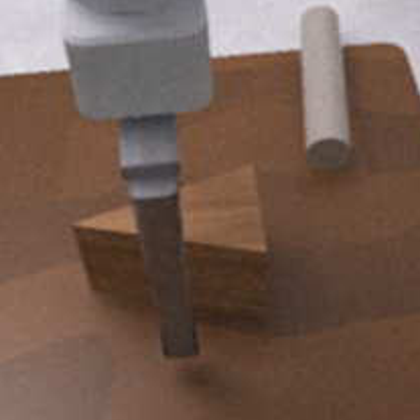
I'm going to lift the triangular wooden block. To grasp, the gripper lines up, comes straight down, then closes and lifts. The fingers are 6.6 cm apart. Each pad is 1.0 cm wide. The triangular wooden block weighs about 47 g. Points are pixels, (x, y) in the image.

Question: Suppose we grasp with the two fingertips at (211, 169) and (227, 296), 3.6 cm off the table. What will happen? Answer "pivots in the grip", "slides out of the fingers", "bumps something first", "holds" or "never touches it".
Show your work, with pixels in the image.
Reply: Way in: clear.
The fingers overlap it by 0.9 cm from their tips.
Width at the pads: 3.9 cm
Once gripped, the pads press on it about 15° from head-on.
Weight: about 47 g
Center of mass: (200, 247), 0.8 cm horizontally from the middle of where it's gripped
The pads can hold that.
Answer: holds
